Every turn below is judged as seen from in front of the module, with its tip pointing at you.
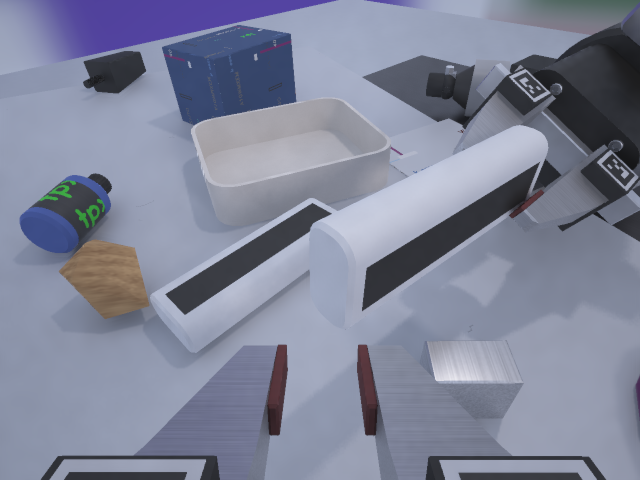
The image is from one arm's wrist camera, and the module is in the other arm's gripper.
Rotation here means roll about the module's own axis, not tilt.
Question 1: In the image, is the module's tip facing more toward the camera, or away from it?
toward

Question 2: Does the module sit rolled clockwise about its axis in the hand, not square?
no
